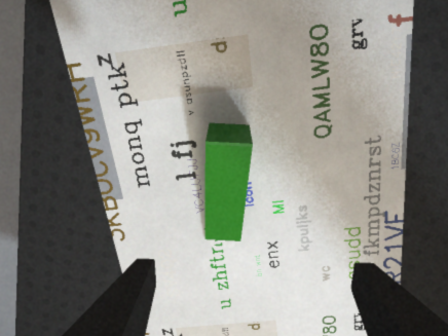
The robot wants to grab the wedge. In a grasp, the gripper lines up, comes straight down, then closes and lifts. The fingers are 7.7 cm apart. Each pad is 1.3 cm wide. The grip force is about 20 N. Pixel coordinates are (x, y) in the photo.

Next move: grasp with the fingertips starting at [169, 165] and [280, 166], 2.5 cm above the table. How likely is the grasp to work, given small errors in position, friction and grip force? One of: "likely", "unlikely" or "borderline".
likely
